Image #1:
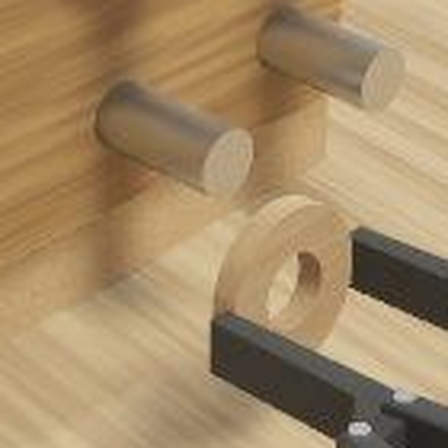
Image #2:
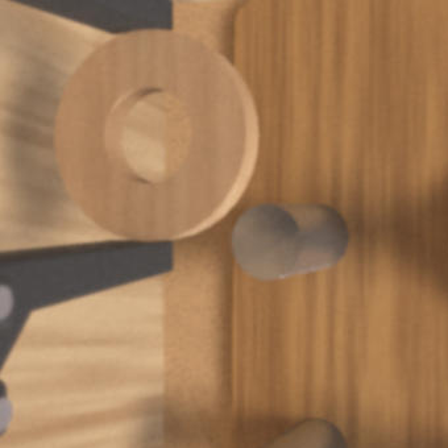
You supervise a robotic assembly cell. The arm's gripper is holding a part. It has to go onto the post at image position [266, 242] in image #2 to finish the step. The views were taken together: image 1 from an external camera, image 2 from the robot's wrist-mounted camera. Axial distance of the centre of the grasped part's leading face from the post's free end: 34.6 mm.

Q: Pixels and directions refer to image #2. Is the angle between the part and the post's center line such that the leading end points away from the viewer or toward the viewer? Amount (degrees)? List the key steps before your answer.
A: If it were straight, the part would be seen about 31° from end-on
It's seen about 27° from end-on
Its rear end leans 31 - 27 = 4° toward the viewer, so its leading end points away from the viewer
Answer: Away, 4 degrees
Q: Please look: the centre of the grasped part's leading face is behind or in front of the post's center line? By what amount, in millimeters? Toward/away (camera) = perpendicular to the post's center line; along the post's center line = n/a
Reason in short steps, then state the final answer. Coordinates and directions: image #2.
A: Image #2: leading end at (163, 137), post at (266, 242)
Image #1: leading end at (272, 281), post at (228, 164)
Let g be the gap along the axis, d the offset away from image #2's camera, and s the offset downward in image #2
s ≈ -22.6 mm
In image #2 it looks 18.8 mm out along the axis: 0.4 g + 0.91 d + 0.13 s = 18.8
In image #1 it looks 20.7 mm out along the axis: 0.82 g + 0.34 d + 0.46 s = 20.7
Solving: g = 34.3 mm, d = 8.8 mm
Answer: Behind, 8.8 mm
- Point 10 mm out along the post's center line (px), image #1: (258, 178)
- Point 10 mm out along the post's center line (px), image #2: (248, 243)
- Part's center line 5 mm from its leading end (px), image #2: (151, 135)
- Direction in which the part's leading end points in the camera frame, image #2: [0.27, 0.01, 0.96]
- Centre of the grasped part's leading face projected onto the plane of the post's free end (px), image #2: (236, 148)
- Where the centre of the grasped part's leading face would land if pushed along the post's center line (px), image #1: (163, 228)
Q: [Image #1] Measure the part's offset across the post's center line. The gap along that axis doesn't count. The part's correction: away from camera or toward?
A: Away from the camera.
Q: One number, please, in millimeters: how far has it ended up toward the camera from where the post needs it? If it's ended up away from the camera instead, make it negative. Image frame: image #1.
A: +12.5 mm
